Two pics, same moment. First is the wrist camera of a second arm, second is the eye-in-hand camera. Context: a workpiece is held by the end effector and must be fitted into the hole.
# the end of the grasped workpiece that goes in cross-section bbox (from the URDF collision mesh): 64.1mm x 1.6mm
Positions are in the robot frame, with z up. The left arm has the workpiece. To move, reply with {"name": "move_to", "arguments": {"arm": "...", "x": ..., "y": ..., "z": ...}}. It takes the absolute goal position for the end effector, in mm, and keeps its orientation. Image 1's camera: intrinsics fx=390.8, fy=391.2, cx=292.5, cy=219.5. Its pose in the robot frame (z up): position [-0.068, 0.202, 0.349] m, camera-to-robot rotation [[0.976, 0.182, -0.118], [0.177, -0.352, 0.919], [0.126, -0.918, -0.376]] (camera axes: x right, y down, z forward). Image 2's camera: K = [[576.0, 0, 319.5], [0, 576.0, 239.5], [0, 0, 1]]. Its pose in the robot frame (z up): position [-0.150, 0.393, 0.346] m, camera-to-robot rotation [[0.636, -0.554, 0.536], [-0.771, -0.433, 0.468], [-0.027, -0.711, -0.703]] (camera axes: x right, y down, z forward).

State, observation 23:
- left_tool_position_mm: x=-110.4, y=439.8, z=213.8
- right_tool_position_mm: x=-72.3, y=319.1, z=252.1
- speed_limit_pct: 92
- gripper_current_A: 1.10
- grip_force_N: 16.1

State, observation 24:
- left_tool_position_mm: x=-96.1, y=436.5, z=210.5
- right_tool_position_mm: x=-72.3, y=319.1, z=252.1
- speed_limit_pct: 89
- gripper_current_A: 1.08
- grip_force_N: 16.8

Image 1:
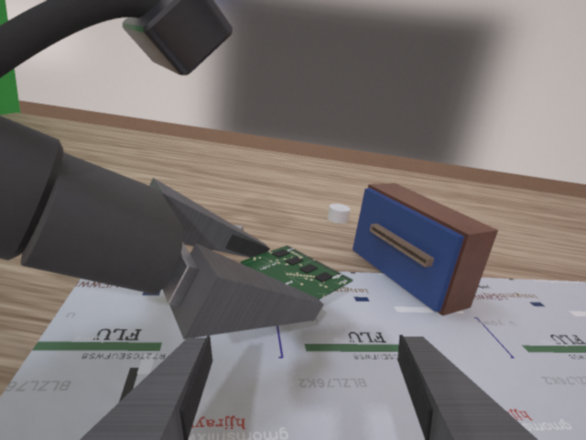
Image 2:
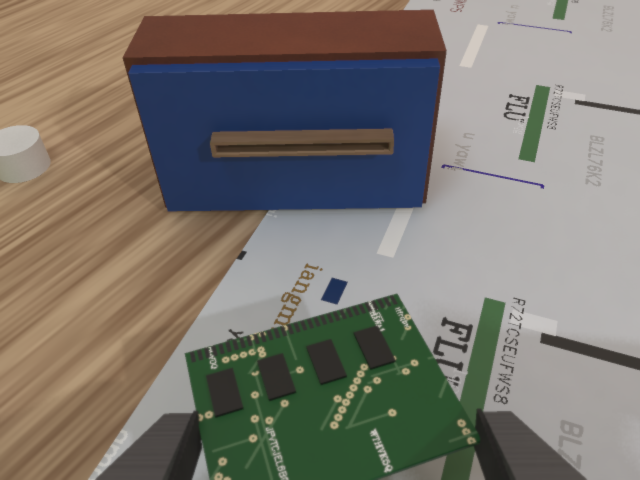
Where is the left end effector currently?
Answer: x=-96.1, y=436.5, z=210.5

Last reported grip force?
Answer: 16.8 N

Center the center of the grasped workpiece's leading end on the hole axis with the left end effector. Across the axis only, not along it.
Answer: {"name": "move_to", "arguments": {"arm": "left", "x": -96.2, "y": 436.6, "z": 216.0}}

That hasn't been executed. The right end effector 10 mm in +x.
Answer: {"name": "move_to", "arguments": {"arm": "right", "x": -62.3, "y": 319.1, "z": 252.1}}
